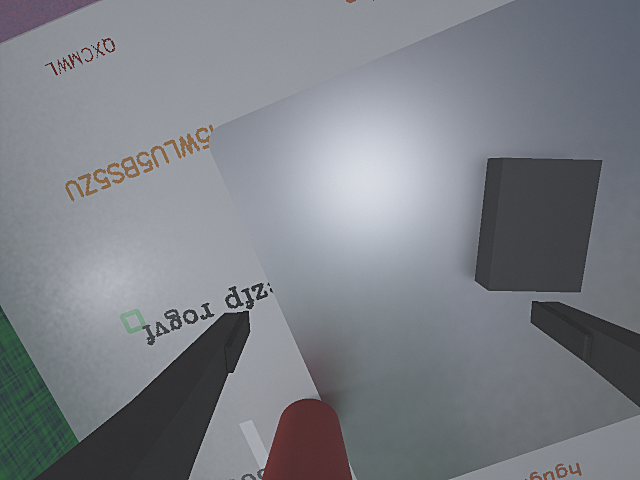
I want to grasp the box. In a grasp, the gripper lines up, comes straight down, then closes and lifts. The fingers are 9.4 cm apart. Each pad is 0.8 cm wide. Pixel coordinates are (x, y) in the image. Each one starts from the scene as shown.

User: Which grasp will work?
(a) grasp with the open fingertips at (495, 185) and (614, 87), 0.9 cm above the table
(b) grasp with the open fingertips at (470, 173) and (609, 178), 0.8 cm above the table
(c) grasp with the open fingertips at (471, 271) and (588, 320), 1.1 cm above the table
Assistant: (b)

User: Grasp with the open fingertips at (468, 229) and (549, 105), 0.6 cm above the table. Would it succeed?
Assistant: No.

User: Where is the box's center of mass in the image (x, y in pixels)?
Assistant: (533, 224)

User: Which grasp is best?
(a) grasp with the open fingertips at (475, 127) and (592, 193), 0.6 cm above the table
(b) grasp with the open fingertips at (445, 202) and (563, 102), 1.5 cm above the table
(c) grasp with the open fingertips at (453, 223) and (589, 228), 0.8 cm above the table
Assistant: (c)

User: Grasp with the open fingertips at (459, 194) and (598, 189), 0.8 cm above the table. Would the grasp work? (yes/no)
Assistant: yes

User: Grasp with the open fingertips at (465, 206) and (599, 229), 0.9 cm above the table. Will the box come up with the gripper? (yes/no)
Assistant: yes

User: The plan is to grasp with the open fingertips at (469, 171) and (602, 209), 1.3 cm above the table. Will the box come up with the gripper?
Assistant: Yes.

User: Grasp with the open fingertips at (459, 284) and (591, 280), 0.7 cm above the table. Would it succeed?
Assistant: Yes
